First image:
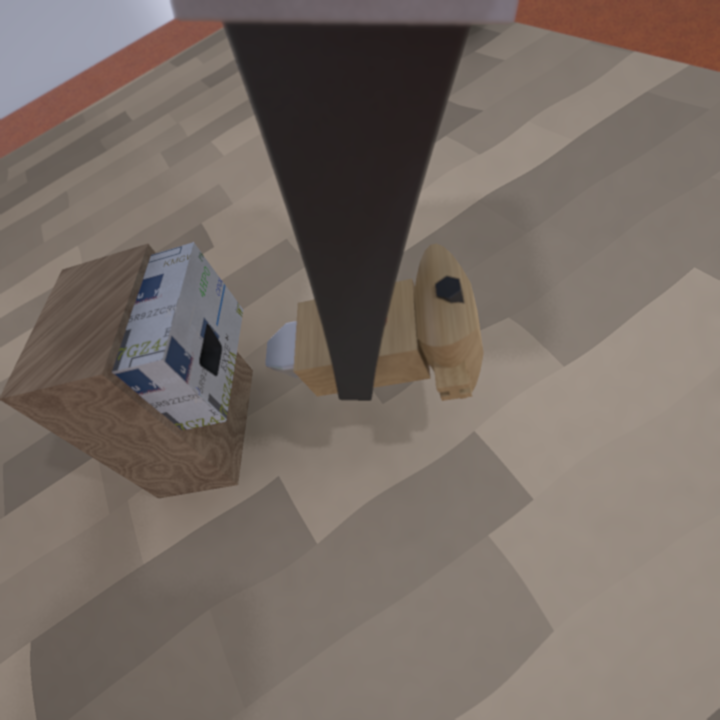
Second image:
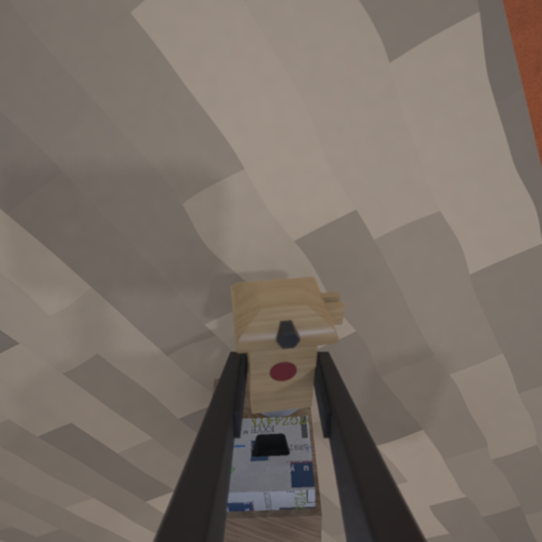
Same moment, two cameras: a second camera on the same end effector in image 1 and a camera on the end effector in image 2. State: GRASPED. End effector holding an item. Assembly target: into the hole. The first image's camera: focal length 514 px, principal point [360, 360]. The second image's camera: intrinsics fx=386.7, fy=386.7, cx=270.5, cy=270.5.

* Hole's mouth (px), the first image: [211, 352]
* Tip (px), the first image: [270, 356]
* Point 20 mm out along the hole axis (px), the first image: [266, 339]
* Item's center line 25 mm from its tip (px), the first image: [342, 343]
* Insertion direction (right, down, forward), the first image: [-0.95, 0.21, 0.23]
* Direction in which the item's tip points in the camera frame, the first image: [-0.95, 0.17, 0.27]
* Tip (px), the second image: [278, 410]
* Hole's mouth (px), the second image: [270, 444]
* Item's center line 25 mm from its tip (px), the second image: [279, 373]
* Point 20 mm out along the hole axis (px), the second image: [267, 418]
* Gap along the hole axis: 20.2 mm
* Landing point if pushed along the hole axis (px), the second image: [280, 437]
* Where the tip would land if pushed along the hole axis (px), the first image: [215, 369]
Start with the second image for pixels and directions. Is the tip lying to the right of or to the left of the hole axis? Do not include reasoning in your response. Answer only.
Right
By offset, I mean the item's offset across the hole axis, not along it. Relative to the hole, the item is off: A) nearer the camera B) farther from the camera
B
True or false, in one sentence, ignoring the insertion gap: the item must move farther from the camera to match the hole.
False, it must not move farther from the camera.
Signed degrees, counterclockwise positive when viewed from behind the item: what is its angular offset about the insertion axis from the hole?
+7
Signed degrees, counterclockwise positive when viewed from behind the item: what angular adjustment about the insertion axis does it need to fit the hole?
-7
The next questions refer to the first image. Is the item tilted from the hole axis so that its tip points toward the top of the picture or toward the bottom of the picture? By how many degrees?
2 deg up
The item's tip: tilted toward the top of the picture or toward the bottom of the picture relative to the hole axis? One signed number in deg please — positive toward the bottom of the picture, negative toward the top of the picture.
-2
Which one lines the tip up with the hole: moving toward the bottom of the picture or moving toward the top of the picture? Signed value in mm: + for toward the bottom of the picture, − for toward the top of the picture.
-5.9
